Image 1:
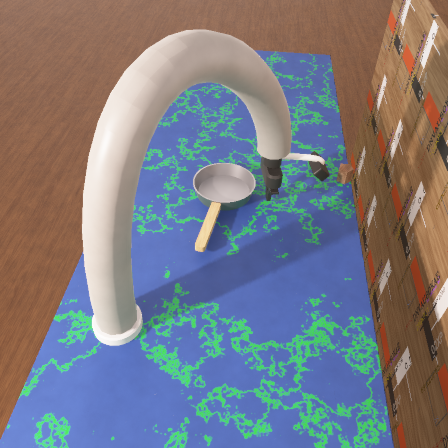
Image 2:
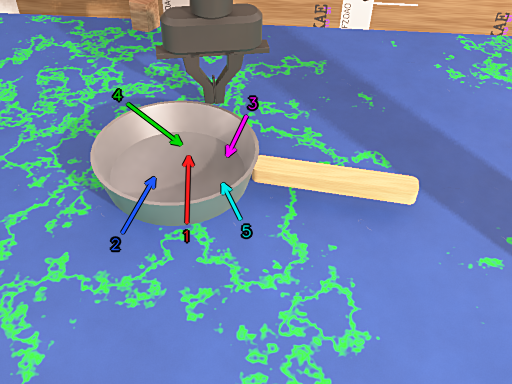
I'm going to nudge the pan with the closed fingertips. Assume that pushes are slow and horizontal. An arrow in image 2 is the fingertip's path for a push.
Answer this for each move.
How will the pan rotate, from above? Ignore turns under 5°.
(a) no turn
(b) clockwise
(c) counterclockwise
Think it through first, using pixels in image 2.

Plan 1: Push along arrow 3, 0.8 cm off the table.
Center of mass: [190, 168]
Path: [246, 116] to [227, 155]
Looking along the push, its line passes 2.7 cm left of the center of mass.
Pushing on the left turns it clockwise.
Answer: b
